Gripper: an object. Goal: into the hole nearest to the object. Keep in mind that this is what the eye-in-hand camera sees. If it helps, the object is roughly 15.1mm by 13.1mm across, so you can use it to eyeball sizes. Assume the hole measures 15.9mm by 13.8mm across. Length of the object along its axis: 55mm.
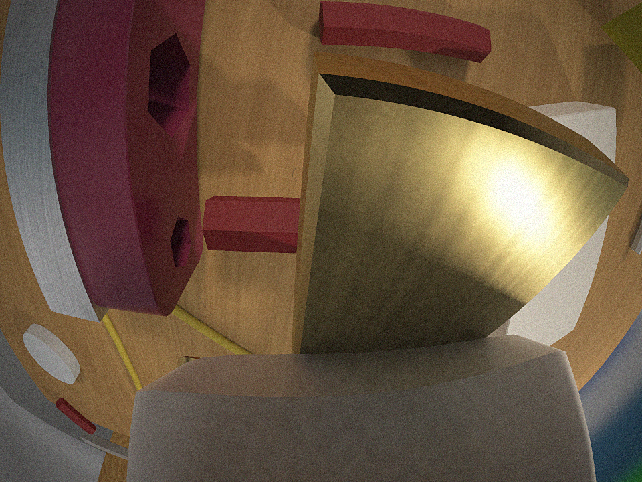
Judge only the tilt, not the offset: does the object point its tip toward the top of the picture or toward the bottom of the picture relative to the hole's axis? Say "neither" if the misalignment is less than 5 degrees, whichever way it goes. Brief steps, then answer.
Tip at x=210, y=222
20 mm back along its center line: x=284, y=224
If it were straight, that would be at x=284, y=224
The difference has a component of 0.0 px toward the top of the picture
At about 3.8 px/mm, that's 0.0 / 3.8 = 0.0 mm
Its rear end leans asin(0.0 / 20) = 0° that way
Answer: neither
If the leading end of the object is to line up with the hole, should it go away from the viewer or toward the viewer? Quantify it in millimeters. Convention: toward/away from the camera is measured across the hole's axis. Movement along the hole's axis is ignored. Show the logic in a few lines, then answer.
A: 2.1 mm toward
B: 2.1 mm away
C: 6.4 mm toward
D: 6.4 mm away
Tip at x=210, y=222, hole at x=181, y=242
Gap along the axis ≈ 9.4 mm
Pushed straight in, it lands at x=179, y=221
Its miss has a component of 2.8 px toward the viewer
Scale that way ≈ 1.34 px/mm
Offset = 2.8 / 1.34 = 2.1 mm
Answer: B
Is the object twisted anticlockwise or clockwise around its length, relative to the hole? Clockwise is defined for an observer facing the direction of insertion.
anticlockwise
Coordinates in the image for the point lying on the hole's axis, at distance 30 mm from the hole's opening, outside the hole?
x=285, y=246
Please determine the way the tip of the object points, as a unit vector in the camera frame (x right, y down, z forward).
[-0.99, -0.03, -0.11]
